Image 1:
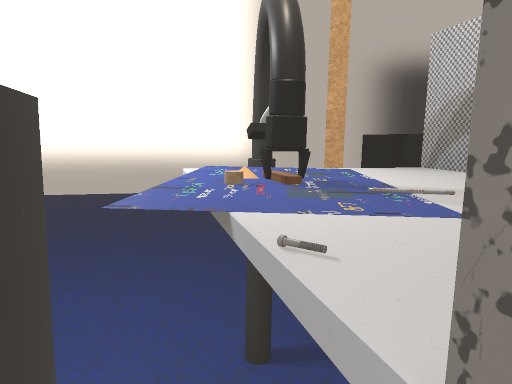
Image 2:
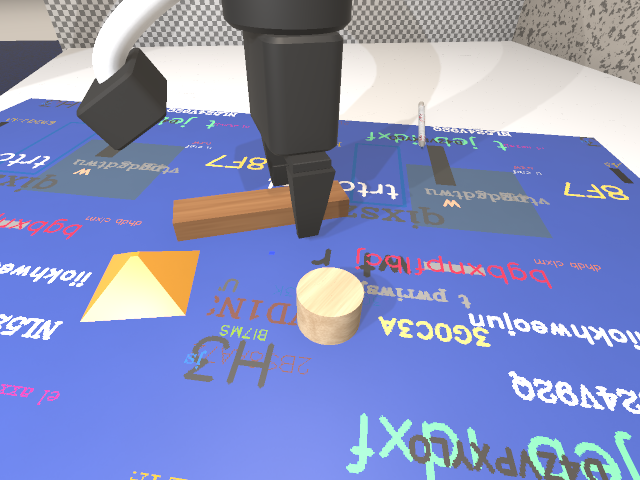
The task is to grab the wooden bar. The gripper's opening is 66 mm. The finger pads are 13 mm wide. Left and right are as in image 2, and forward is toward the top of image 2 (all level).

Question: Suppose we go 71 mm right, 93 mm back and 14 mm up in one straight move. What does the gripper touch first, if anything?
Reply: The wooden bar
